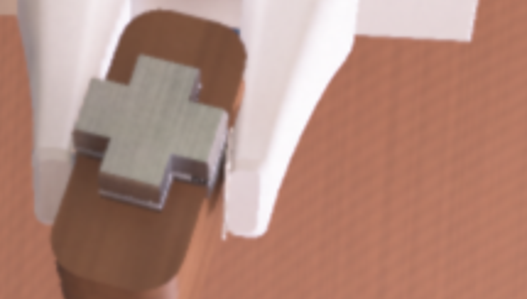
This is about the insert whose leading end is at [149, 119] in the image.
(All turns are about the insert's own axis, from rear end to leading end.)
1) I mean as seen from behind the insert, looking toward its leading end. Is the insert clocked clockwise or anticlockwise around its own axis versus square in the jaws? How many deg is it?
12.2 deg anticlockwise

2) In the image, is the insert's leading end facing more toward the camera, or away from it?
toward
